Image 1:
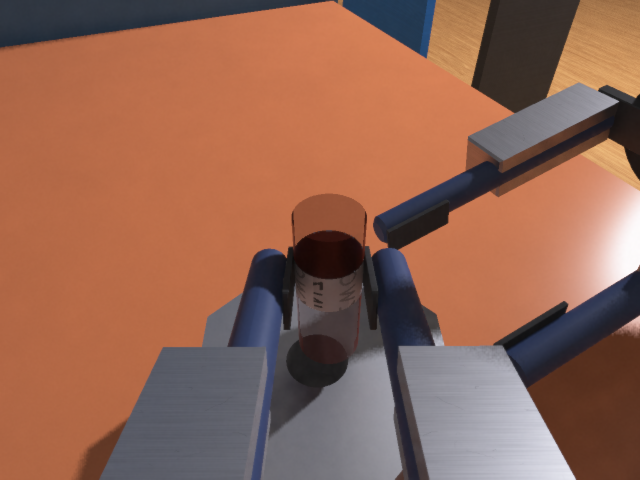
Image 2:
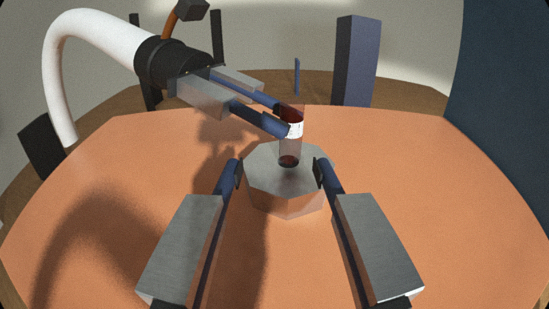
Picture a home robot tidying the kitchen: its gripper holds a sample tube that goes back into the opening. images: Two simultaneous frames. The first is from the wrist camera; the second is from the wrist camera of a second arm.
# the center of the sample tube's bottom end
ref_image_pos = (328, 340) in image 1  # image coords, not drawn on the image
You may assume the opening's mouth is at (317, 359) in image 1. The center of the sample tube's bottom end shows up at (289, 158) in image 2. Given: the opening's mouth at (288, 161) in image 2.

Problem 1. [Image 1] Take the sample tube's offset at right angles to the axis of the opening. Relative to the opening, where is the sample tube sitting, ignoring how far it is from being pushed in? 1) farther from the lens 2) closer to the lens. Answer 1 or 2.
1
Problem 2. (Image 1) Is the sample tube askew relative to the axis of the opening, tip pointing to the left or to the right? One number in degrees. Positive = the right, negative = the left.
+1.2
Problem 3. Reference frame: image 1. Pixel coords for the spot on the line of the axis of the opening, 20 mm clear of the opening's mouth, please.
(317, 328)
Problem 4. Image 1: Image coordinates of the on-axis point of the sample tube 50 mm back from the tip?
(329, 244)
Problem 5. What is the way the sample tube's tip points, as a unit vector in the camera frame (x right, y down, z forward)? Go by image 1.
[0.01, 0.74, 0.67]
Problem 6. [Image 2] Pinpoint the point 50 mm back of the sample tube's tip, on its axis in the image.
(291, 114)
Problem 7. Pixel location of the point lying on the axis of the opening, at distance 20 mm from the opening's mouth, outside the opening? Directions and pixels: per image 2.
(288, 146)
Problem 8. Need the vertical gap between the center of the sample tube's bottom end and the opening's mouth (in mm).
8.0 mm
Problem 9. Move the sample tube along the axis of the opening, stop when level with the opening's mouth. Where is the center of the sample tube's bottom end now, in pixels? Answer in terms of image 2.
(289, 164)
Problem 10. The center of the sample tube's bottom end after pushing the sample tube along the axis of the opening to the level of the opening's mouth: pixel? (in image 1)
(328, 352)
